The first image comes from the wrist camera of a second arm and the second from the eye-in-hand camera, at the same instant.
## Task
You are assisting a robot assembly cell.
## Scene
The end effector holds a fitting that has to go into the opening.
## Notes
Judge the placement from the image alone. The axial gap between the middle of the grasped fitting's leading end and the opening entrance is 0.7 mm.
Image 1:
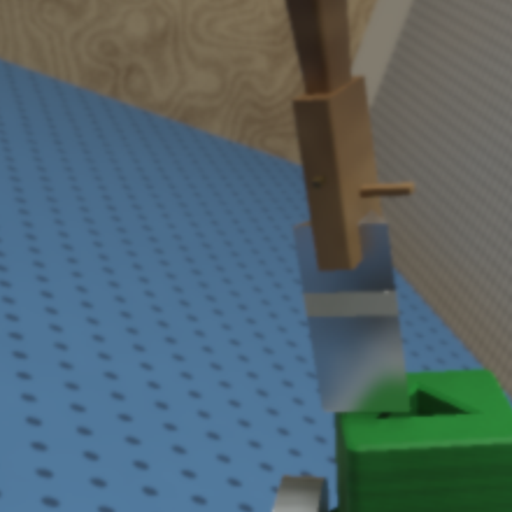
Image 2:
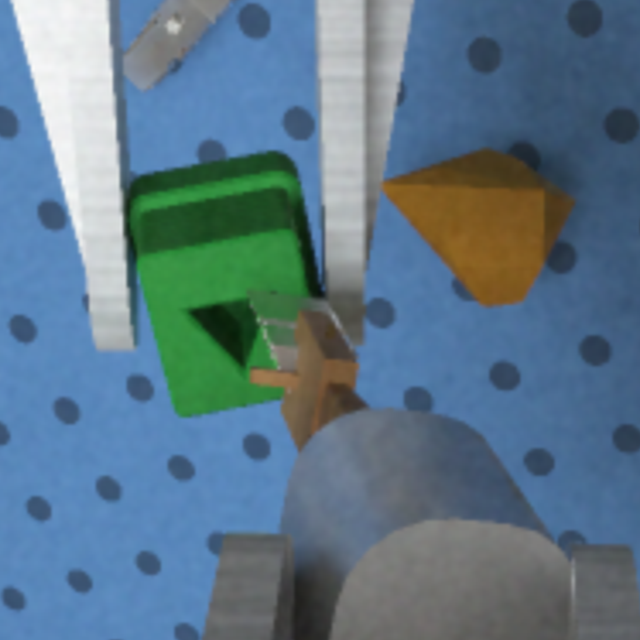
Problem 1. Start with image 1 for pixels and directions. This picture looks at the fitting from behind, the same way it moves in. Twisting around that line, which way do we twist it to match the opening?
Counterclockwise.
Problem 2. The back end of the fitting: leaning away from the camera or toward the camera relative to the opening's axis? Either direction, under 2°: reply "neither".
neither
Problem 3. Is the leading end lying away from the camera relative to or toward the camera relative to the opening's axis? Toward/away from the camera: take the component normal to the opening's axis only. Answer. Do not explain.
toward
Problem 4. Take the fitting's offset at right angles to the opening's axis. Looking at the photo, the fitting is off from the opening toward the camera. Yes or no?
Yes
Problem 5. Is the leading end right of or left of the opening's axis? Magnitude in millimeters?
5 mm left
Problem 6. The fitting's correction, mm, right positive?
5 mm
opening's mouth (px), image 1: [425, 404]
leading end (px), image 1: [373, 401]
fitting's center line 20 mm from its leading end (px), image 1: [342, 182]
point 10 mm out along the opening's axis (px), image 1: [426, 299]
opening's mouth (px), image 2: [234, 327]
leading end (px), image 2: [281, 316]
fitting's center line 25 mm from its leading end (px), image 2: [326, 405]
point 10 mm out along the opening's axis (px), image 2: [237, 364]
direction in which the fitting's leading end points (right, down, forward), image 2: [-0.26, -0.49, 0.83]
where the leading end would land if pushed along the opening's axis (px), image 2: [281, 313]
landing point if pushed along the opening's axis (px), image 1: [373, 408]
